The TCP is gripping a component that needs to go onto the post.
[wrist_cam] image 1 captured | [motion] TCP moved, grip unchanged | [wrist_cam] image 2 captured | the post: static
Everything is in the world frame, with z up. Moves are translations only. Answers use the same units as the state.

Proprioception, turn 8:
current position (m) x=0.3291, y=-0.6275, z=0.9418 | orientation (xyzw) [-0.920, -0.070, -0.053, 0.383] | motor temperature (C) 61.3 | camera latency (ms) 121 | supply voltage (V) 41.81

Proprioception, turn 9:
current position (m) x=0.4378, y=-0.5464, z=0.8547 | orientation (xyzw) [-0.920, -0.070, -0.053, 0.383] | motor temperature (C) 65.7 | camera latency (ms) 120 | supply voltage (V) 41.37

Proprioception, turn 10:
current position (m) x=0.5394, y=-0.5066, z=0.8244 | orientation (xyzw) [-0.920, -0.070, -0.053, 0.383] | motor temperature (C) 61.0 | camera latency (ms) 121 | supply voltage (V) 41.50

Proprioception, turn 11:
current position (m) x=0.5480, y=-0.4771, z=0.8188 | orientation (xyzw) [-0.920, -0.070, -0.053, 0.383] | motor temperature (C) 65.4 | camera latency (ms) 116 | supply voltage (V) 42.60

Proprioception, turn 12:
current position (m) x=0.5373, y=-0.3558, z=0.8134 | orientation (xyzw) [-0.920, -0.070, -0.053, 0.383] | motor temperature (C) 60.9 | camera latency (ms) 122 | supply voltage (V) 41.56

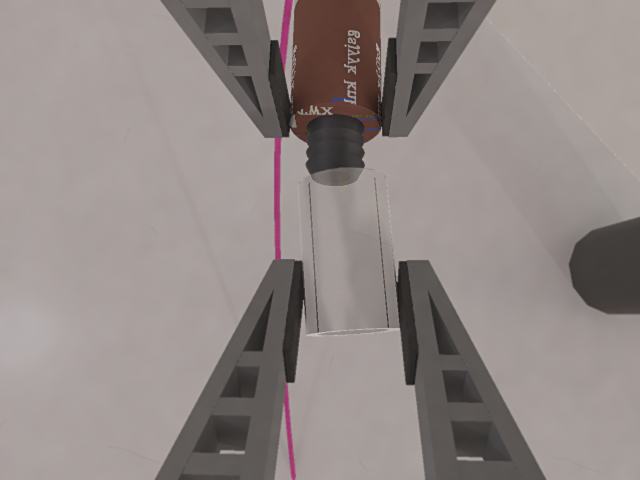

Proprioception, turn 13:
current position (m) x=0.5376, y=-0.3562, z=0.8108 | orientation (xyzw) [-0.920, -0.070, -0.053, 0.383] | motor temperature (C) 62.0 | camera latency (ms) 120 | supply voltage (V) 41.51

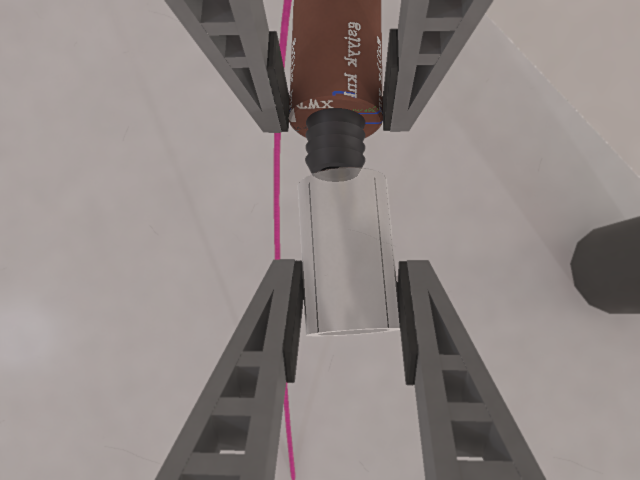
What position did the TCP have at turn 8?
x=0.3291, y=-0.6275, z=0.9418
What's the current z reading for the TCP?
0.8108 m
